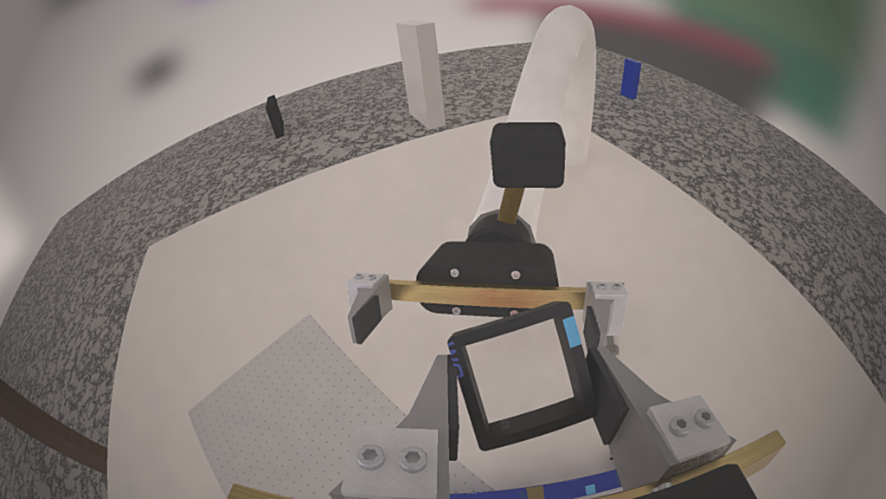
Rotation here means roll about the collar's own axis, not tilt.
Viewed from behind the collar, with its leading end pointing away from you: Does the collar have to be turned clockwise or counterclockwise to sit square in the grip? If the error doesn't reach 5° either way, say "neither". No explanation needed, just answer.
Clockwise
